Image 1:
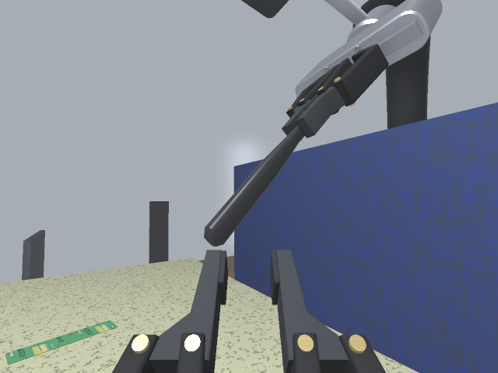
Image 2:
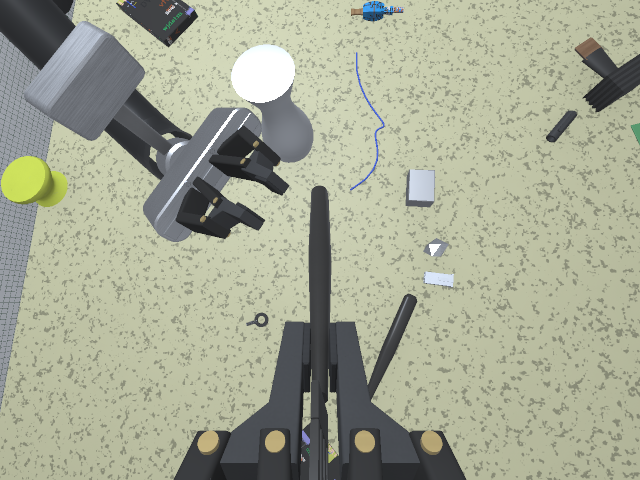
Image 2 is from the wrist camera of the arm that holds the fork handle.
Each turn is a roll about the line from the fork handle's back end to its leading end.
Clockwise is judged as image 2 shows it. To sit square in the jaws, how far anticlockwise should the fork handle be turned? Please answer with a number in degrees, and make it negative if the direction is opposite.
-9

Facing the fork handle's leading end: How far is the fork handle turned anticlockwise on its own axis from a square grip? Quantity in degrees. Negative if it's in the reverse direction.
-9
